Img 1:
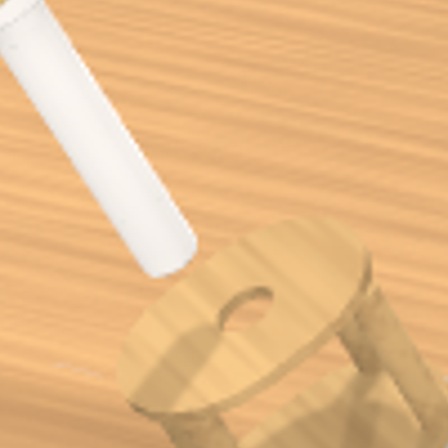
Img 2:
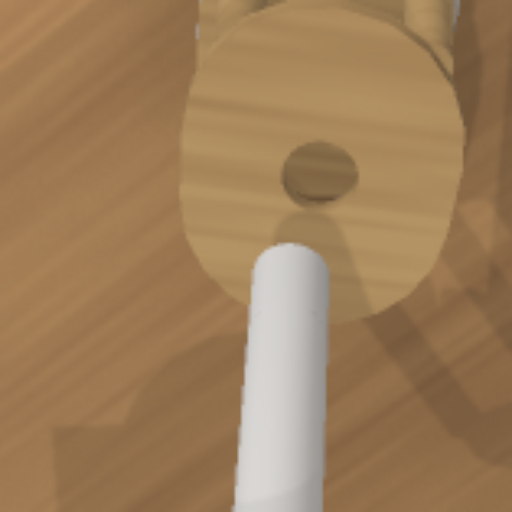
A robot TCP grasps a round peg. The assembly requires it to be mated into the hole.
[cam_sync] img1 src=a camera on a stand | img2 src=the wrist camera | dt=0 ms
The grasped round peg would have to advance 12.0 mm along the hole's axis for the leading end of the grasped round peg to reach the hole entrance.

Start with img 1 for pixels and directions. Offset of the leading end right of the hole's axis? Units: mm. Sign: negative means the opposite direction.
-4.4
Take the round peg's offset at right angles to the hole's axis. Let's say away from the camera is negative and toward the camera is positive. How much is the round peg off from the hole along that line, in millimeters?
-1.9 mm
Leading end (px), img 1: (172, 257)
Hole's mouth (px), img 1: (244, 309)
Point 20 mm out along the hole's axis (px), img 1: (175, 201)
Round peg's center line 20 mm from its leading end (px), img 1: (100, 147)
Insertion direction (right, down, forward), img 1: [0.48, 0.69, 0.55]
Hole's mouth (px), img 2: (320, 177)
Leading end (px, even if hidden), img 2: (291, 274)
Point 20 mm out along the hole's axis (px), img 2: (316, 293)
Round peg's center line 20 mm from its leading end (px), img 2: (284, 401)
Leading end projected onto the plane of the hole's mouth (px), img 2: (294, 207)
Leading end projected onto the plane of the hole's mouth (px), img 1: (213, 320)
